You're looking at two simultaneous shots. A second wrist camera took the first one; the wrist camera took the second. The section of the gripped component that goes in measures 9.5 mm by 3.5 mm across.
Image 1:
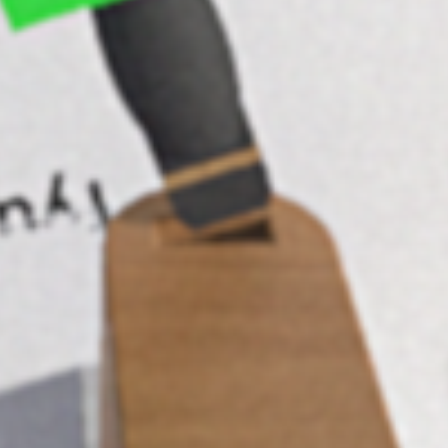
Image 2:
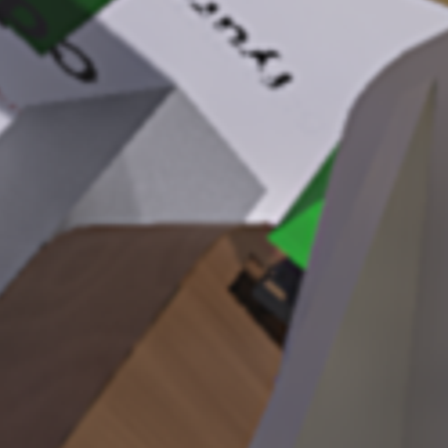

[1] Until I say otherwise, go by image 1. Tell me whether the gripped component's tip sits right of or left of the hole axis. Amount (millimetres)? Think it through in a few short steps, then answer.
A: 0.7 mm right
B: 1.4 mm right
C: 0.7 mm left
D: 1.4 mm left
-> Leading end at [229, 212], hole at [214, 229]
Gap along the axis ≈ 1.5 mm
Pushed straight in, it lands at [229, 225]
Its miss has a component of 14.8 px right
Scale that way ≈ 10.56 px/mm
Offset = 14.8 / 10.56 = 1.4 mm
So: B

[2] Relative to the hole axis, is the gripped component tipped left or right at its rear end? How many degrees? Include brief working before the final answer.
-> Leading end at [229, 212]
20 mm back along its center line: [160, 34]
If it were straight, that would be at [240, 22]
The difference has a component of 79.3 px left
At about 11.09 px/mm, that's 79.3 / 11.09 = 7.2 mm
Its rear end leans asin(7.2 / 20) = 21° that way, so its leading end points right
So: left, 21°

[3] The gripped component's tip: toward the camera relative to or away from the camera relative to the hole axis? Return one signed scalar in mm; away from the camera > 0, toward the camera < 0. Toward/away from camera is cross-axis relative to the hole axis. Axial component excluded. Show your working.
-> Image 1: leading end at [229, 212], hole at [214, 229]
Image 2: leading end at [284, 307], hole at [267, 302]
Let g be the gap along the axis, d the offset away from image 1's camera, and s the offset to the right in image 1
s ≈ 1.4 mm
In image 1 it looks 1.7 mm out along the axis: 0.85 g + 0.53 d = 1.7
In image 2 it looks 0.5 mm across the axis (down is positive): -0.71 d + 0.71 s = 0.5
Solving: g = 1.6 mm, d = 0.7 mm
So: 0.7

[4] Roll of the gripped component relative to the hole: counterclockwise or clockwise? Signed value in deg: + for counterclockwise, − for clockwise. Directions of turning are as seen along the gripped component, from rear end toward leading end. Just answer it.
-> -1
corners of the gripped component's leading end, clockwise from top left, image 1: [191, 216], [266, 192], [269, 207], [193, 232]
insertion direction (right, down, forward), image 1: [0.00, 0.91, 0.42]
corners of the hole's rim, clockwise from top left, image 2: [251, 256], [304, 315], [282, 348], [228, 288]
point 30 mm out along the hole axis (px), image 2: [445, 311]
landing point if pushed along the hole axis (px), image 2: [276, 307]

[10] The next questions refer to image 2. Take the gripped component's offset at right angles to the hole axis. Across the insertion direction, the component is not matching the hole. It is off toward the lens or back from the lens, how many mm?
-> Back from the lens, 1.5 mm.

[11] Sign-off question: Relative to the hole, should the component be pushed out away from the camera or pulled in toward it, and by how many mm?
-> In toward the camera, 1.5 mm
